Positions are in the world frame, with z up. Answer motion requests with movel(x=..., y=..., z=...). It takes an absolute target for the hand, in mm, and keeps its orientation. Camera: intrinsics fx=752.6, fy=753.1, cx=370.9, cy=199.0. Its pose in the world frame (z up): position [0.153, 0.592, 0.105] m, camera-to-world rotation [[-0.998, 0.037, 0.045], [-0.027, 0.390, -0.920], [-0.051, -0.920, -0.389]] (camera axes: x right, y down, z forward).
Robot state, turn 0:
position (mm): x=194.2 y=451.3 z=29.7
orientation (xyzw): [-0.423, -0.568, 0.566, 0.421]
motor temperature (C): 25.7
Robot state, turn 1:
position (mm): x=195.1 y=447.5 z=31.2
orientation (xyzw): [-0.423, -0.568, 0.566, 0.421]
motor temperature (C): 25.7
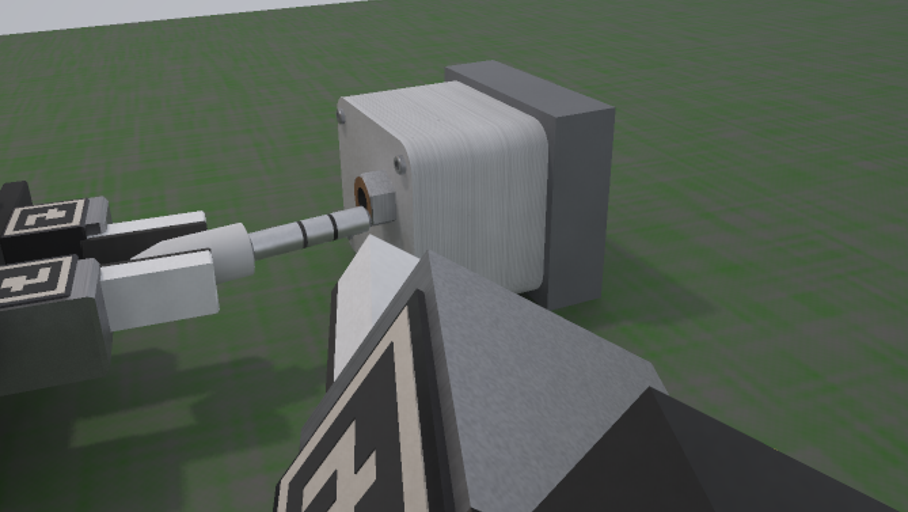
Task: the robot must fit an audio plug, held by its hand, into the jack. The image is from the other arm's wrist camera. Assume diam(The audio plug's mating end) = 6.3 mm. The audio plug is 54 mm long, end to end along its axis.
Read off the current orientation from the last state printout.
[-0.423, -0.568, 0.566, 0.421]
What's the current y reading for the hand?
447.5
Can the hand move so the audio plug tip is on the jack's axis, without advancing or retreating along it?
movel(x=198.4, y=439.1, z=31.7)
